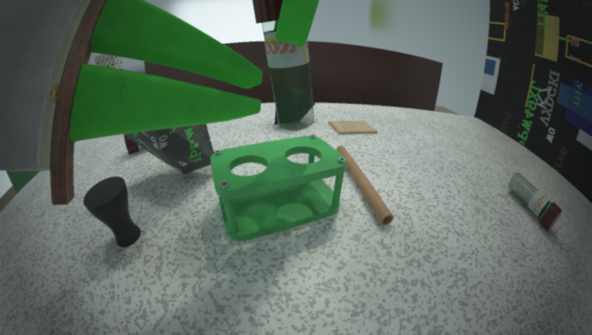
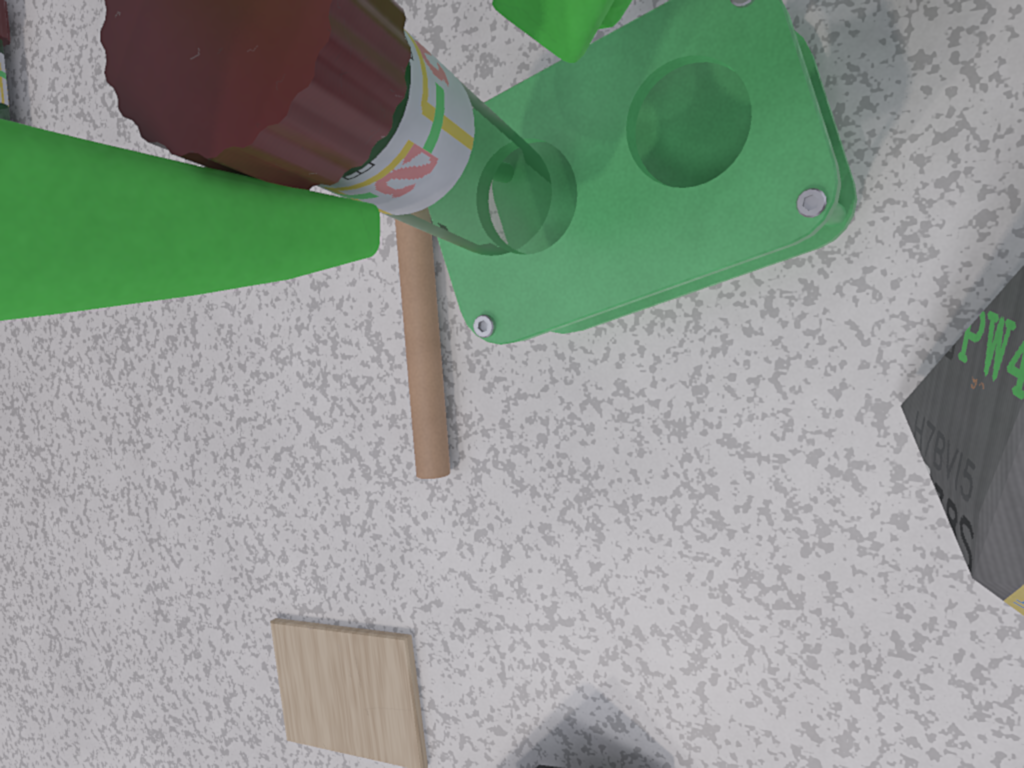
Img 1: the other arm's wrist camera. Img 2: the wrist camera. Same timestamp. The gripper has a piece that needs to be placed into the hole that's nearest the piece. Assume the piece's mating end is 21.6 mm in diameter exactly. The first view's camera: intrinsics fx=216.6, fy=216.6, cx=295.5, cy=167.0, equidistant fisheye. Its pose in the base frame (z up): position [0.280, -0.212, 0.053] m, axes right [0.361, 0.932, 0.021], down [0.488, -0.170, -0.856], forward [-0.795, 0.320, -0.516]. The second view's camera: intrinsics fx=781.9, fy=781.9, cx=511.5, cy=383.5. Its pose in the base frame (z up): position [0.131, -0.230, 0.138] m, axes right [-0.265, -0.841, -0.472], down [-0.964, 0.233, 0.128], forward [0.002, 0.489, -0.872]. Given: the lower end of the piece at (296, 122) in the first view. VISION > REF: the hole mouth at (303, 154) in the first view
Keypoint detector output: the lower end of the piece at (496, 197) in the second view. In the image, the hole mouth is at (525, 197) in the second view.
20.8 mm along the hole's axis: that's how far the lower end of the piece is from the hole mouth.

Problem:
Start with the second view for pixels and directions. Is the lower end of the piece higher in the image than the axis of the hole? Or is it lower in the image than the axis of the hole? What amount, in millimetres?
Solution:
Lower, 1.0 mm
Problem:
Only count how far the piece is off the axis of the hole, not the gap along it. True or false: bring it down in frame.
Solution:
False
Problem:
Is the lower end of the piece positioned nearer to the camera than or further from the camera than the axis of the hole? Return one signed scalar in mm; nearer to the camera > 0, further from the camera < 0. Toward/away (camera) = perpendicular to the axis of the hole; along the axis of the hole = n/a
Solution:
5.2
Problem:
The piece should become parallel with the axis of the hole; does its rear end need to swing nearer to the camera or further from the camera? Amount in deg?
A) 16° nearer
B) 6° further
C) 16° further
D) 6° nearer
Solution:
B
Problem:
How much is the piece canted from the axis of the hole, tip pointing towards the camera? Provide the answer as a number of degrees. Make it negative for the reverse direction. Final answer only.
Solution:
-6
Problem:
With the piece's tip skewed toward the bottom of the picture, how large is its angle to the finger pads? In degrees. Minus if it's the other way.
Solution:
0
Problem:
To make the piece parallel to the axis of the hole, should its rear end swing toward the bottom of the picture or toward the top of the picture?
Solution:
Down
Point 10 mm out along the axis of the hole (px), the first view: (304, 140)
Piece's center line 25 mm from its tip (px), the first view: (291, 83)
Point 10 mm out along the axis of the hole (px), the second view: (501, 193)
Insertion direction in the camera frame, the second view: [0.47, -0.13, 0.87]
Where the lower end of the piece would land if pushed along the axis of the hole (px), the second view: (546, 205)
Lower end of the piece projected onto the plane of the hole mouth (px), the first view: (295, 153)
